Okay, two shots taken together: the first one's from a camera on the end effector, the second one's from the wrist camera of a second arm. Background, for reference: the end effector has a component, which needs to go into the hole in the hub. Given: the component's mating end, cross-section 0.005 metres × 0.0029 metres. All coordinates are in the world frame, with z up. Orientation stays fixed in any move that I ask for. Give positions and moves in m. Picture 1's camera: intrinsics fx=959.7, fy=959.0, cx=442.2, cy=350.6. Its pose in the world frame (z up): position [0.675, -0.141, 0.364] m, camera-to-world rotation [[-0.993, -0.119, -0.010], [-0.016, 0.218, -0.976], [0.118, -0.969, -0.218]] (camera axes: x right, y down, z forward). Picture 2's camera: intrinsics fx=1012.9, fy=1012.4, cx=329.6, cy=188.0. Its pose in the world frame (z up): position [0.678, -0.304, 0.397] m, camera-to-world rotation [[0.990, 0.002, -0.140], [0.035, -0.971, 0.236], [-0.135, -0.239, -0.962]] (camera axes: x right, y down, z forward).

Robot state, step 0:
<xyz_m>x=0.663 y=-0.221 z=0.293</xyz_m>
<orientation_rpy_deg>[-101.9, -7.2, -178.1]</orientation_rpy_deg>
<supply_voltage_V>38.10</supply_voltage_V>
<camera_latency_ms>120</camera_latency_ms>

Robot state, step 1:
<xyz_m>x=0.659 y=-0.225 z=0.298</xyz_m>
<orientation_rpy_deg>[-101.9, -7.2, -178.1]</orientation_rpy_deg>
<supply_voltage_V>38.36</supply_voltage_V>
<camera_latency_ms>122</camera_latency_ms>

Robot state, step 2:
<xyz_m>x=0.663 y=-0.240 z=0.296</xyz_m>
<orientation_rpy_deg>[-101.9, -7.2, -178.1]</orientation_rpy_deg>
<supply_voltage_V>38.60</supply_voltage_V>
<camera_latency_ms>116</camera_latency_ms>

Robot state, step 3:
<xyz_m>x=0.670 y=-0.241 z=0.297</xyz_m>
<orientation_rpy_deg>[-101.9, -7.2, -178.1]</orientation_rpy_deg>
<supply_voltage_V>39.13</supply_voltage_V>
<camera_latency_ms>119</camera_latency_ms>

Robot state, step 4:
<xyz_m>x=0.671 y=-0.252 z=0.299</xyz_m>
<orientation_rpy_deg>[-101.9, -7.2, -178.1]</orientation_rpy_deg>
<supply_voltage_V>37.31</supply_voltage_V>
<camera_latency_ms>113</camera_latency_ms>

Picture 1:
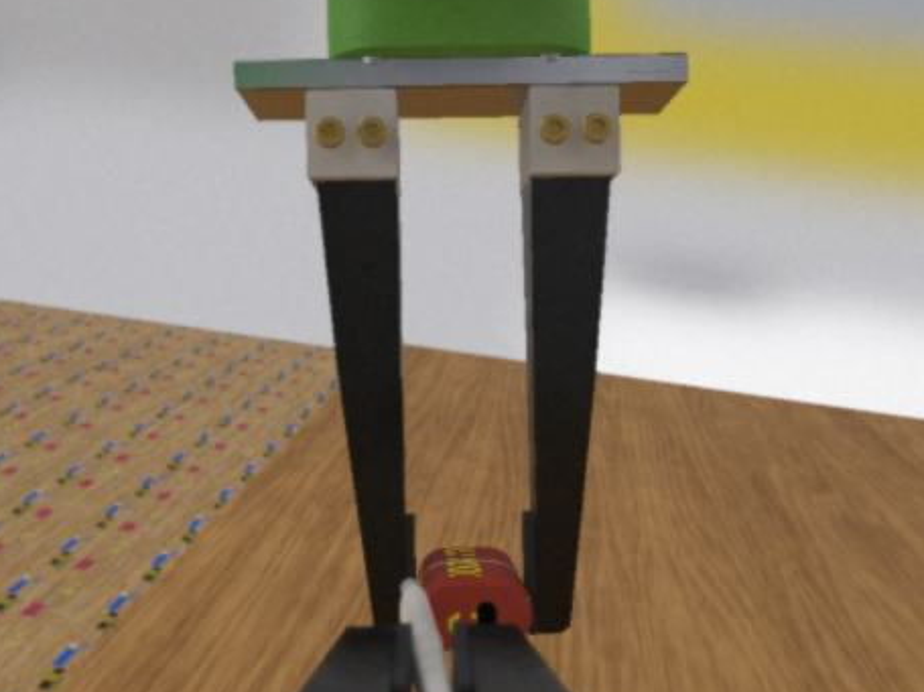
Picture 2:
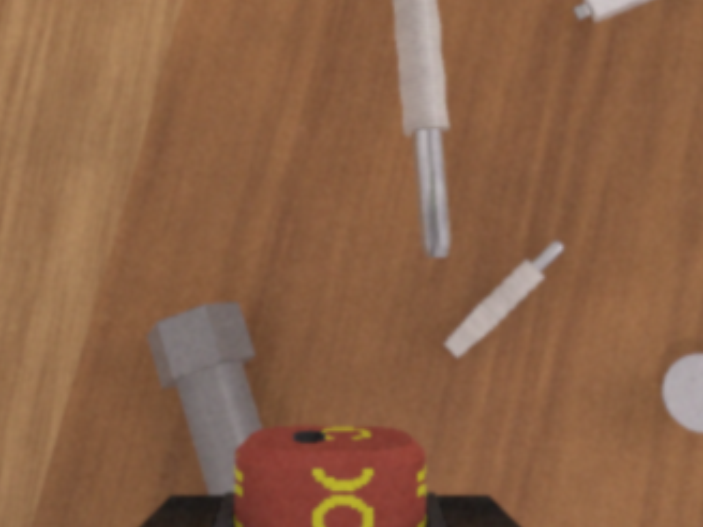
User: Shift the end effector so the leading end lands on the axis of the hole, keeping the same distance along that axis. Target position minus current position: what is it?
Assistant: x=-0.015 y=0.002 z=-0.008
